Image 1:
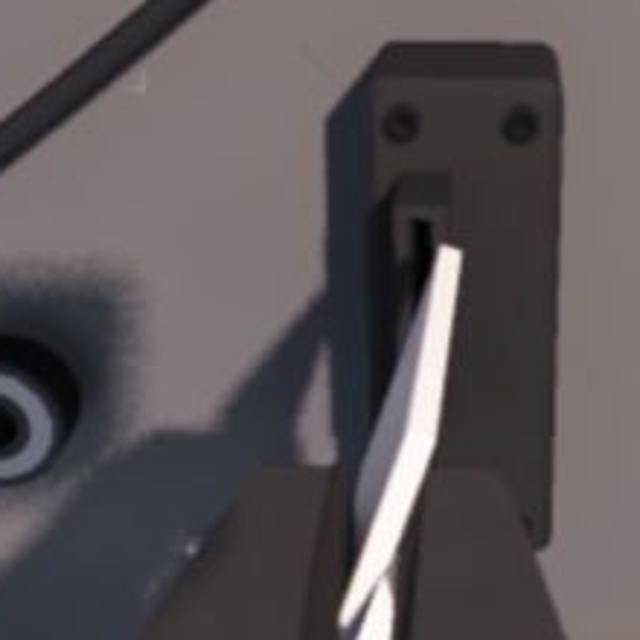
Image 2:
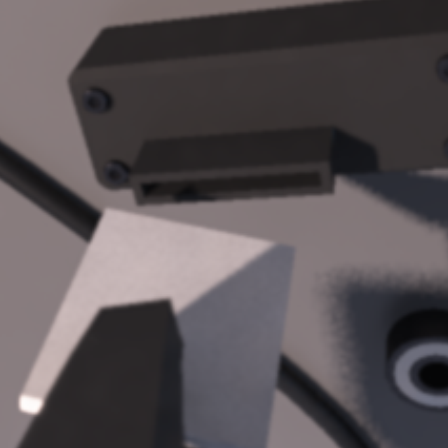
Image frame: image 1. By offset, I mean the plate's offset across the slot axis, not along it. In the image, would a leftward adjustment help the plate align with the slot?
No
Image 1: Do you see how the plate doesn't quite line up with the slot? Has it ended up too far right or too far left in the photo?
It's ended up too far left.
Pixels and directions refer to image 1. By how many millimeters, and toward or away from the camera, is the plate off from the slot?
2.8 mm toward the camera.
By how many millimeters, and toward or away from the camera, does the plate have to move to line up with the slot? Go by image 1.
2.8 mm away from the camera.
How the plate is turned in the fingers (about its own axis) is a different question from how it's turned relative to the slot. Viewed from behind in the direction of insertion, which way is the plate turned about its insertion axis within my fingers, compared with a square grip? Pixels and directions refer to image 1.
Clockwise
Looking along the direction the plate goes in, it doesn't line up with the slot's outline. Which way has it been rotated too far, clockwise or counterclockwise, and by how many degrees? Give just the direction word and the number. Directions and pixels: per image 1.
clockwise 18.2
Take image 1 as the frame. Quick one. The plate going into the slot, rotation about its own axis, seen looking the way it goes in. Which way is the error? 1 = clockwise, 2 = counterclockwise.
1
